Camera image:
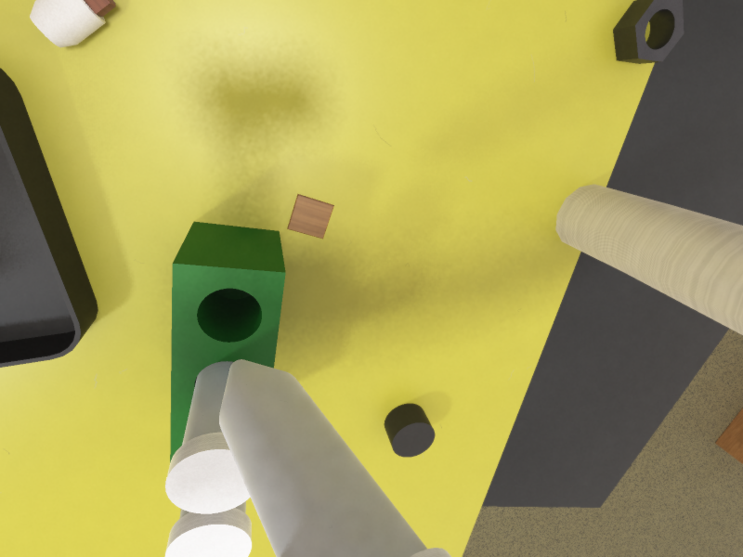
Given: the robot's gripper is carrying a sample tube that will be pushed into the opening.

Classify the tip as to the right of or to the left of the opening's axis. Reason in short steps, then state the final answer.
Tip at [239, 367], opening at [230, 316]
Gap along the axis ≈ 43.0 mm
Pushed straight in, it lands at [242, 313]
Its miss has a component of 12.3 px right
Scale that way ≈ 2.21 px/mm
Offset = 12.3 / 2.21 = 5.6 mm
Answer: Right
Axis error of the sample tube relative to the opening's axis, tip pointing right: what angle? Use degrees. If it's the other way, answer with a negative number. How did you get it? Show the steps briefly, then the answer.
Tip at [239, 367]
50 mm back along its center line: [292, 457]
If it were straight, that would be at [231, 478]
The difference has a component of 60.4 px right
At about 3.69 px/mm, that's 60.4 / 3.69 = 16.4 mm
Its tail end leans asin(16.4 / 50) = 19° that way, so its tip points left
Answer: -19
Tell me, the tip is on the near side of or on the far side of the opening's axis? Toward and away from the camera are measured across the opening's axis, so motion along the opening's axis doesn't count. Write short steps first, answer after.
Tip at [239, 367], opening at [230, 316]
Gap along the axis ≈ 43.0 mm
Pushed straight in, it lands at [242, 313]
Its miss has a component of 3.5 px to the near side
Scale that way ≈ 1.85 px/mm
Offset = 3.5 / 1.85 = 1.9 mm
Answer: Near side
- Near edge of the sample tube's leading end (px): [239, 359]
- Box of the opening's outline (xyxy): [197, 288, 262, 342]
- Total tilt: 20°
